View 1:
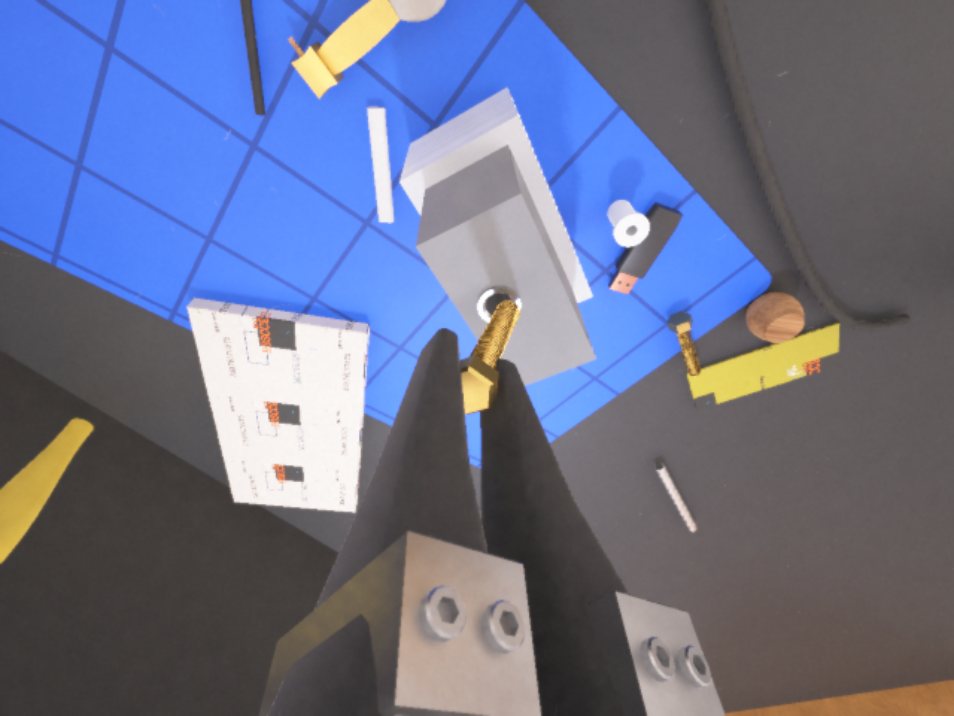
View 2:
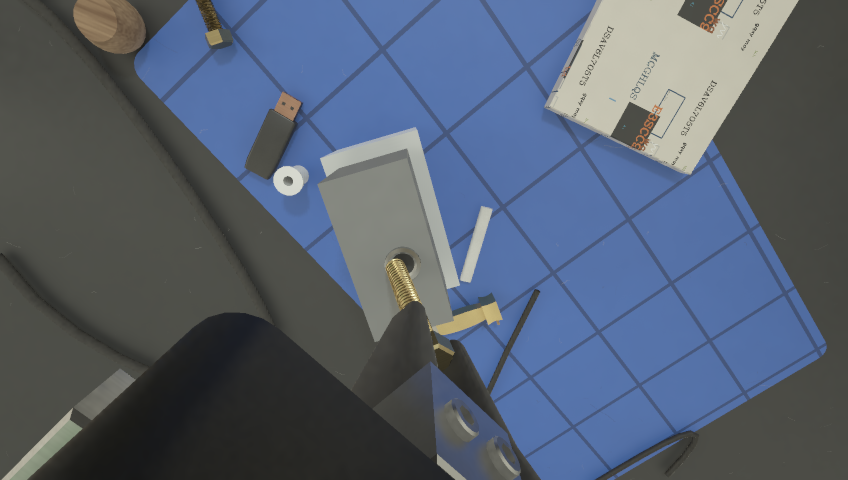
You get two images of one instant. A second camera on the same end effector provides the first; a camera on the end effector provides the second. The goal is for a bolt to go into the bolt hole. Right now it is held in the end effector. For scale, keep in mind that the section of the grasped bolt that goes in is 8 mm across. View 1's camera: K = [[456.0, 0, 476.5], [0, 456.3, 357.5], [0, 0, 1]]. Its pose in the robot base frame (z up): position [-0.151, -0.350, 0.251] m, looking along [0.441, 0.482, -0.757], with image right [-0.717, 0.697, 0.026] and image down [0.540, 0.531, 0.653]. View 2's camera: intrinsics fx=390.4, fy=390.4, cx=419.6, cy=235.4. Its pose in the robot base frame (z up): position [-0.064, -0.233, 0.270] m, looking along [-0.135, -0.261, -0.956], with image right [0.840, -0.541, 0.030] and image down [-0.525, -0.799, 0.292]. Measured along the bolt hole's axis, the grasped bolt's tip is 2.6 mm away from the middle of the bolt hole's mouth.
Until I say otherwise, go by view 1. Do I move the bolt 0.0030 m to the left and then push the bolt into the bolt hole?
Not yet. Tilt the bolt's tail end 14.8° to the right and 13.1° further from the camera, pivoting on its leading end. Then make that move, and guide it straight in.
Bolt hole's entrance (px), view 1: (499,306)
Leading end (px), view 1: (508,310)
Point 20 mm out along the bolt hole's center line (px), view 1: (503,344)
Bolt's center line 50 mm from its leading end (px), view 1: (467,392)
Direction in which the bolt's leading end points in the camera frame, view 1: [0.26, -0.48, 0.84]
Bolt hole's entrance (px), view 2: (402,265)
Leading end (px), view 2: (395,266)
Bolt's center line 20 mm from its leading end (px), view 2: (407,298)
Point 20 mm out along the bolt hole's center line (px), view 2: (401,285)
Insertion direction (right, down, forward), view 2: [-0.03, -0.29, 0.96]
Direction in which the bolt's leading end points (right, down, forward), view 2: [-0.27, -0.50, 0.82]
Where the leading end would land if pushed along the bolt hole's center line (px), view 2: (395,264)
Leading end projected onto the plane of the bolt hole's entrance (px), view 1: (508,306)
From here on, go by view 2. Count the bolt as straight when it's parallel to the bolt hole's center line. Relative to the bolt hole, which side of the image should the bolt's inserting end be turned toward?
Right
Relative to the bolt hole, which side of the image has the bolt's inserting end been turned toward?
Left
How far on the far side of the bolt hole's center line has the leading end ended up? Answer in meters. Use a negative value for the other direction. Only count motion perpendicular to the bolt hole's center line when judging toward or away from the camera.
-0.0003
